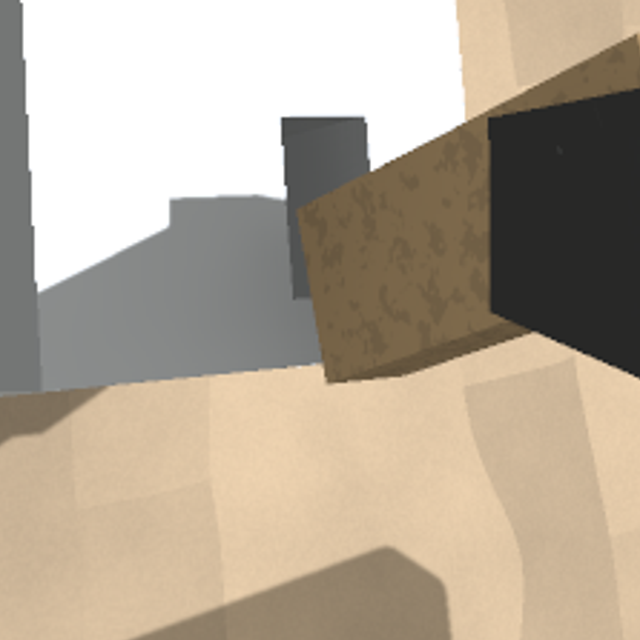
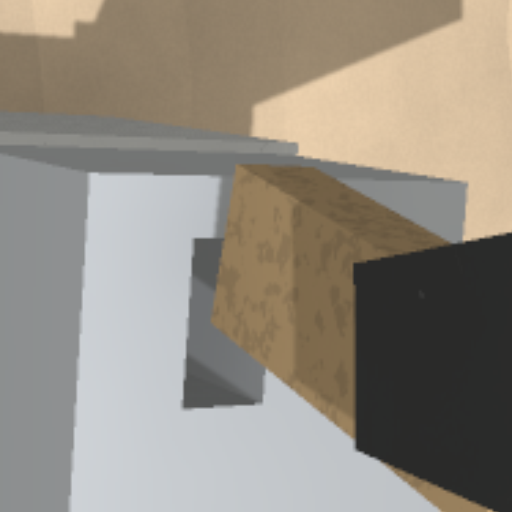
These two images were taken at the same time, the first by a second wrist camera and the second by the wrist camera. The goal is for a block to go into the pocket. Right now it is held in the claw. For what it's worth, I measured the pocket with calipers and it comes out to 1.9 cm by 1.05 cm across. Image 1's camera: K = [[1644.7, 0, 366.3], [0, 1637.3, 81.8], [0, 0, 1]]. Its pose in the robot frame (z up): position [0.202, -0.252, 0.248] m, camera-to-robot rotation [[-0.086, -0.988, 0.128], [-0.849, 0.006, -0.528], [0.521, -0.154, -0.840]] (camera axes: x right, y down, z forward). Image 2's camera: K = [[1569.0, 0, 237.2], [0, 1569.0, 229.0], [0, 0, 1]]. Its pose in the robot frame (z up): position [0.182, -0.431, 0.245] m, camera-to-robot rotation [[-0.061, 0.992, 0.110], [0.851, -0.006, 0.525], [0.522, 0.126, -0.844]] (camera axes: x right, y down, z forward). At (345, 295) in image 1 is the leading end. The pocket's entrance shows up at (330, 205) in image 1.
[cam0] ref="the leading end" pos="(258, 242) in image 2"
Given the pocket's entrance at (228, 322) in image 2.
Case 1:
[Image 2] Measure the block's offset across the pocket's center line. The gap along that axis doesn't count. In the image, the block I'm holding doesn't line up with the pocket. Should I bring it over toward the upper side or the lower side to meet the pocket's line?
lower

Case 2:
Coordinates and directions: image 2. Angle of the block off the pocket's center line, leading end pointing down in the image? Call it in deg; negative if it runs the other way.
-11

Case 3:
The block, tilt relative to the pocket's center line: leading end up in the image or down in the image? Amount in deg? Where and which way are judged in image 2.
Up, 11°

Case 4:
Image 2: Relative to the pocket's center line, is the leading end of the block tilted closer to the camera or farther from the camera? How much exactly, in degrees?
Farther, 1°
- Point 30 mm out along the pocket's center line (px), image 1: (498, 175)
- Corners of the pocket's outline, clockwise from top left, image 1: (279, 116), (366, 115), (380, 292), (293, 299)
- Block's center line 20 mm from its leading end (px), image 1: (461, 245)
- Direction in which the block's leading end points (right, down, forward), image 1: [-0.55, 0.33, 0.77]
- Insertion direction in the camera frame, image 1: [-0.52, 0.15, 0.84]
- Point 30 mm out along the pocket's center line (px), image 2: (392, 378)
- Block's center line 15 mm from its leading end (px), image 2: (325, 288)
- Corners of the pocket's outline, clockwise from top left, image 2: (193, 238), (274, 238), (262, 404), (182, 409)
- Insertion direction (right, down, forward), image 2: [-0.52, -0.13, 0.84]
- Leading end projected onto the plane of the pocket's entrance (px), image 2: (242, 238)
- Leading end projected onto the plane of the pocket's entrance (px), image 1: (329, 296)
